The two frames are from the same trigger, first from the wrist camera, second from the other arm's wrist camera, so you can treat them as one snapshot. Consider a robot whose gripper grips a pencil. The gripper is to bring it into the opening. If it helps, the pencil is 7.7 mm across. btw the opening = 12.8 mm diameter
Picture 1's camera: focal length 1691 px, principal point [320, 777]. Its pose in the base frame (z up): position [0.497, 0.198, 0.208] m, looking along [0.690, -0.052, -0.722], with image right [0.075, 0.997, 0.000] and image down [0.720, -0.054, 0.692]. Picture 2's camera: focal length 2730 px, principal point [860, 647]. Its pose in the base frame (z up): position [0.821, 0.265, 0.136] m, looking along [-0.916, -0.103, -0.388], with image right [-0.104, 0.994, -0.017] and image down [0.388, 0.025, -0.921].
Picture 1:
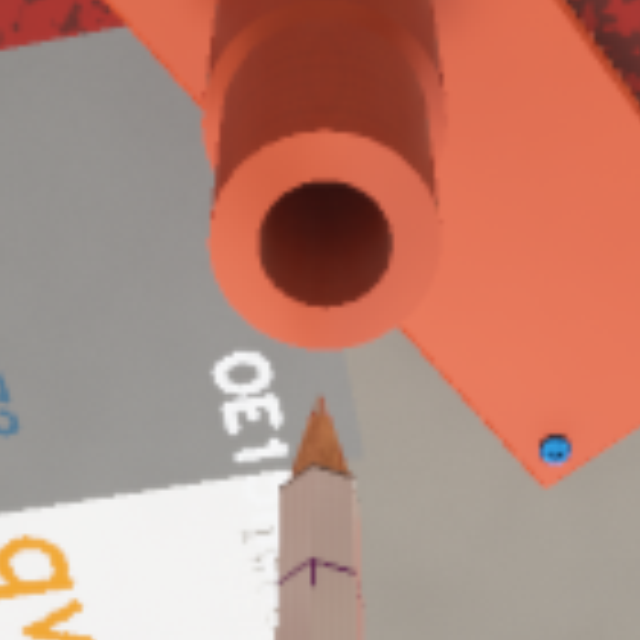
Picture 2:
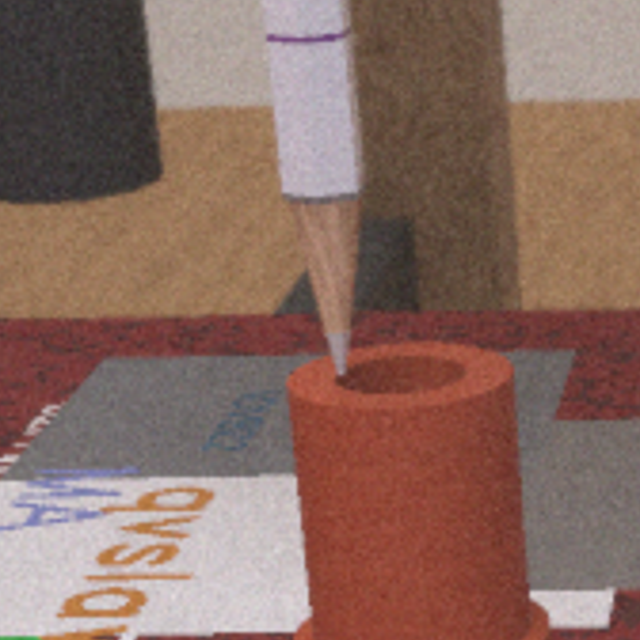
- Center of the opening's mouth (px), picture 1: [325, 245]
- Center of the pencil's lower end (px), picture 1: [319, 399]
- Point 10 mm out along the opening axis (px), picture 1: [325, 297]
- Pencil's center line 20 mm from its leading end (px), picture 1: [319, 518]
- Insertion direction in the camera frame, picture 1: [0.00, -0.69, 0.72]
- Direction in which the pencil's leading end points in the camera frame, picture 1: [0.00, -0.69, 0.72]
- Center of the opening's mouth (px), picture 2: [400, 374]
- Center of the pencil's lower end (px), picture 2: [341, 373]
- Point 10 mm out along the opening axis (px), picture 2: [392, 275]
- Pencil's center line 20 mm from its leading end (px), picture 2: [321, 160]
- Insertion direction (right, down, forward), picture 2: [0.02, 0.92, 0.39]
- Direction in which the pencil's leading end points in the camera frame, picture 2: [0.02, 0.92, 0.39]
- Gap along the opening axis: 4 mm
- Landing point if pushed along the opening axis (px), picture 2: [346, 418]
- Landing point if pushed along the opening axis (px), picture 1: [319, 376]

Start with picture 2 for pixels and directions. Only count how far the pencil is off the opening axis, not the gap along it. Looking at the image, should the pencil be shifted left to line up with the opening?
No

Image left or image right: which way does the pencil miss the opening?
Image left

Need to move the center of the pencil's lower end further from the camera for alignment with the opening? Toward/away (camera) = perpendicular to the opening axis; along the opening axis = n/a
Yes

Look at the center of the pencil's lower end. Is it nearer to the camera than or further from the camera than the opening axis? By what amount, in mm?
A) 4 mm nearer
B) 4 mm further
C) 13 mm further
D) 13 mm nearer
D
